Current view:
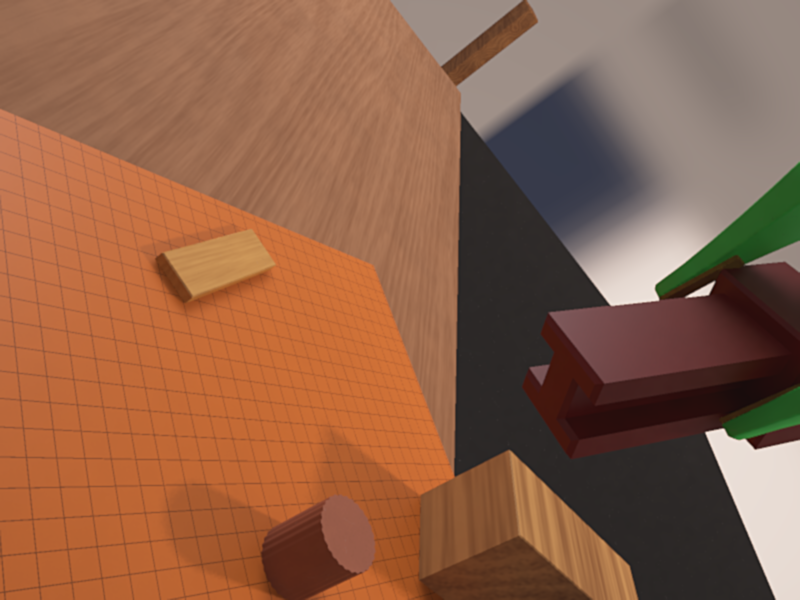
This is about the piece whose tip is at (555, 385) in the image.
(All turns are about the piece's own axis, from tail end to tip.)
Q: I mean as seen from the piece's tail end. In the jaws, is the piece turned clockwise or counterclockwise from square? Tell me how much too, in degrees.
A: 18° clockwise
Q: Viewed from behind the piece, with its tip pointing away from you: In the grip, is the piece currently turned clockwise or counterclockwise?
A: Clockwise
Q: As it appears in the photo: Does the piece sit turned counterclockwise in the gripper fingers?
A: Yes
